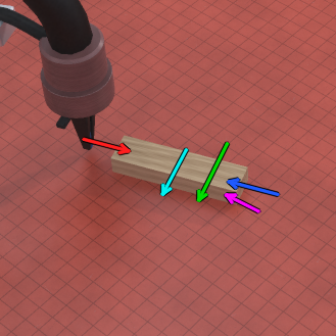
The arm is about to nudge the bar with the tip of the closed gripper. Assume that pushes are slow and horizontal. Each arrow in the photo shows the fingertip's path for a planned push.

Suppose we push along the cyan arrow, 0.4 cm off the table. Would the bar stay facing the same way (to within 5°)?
No
